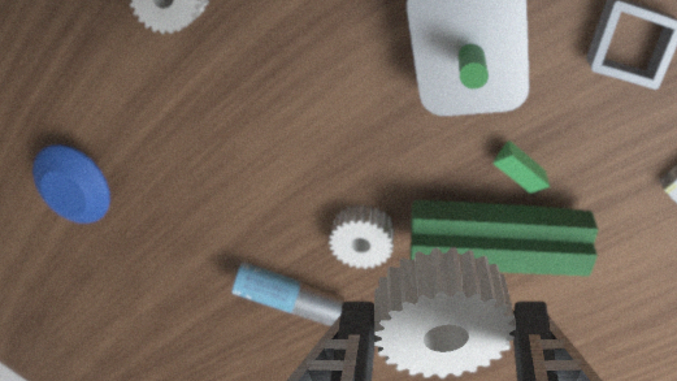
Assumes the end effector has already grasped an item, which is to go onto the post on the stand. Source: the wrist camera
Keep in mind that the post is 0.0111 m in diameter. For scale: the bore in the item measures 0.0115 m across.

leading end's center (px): [441, 296]
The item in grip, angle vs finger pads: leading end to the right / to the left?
left
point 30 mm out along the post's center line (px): [478, 112]
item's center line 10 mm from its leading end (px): [444, 325]
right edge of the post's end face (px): [488, 75]
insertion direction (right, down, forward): [0.00, -0.71, 0.70]
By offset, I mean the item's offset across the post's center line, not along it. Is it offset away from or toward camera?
Away
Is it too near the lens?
No
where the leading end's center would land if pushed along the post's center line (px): [442, 127]
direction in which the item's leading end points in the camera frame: [-0.09, -0.72, 0.69]
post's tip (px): [474, 76]
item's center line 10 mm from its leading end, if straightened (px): [440, 325]
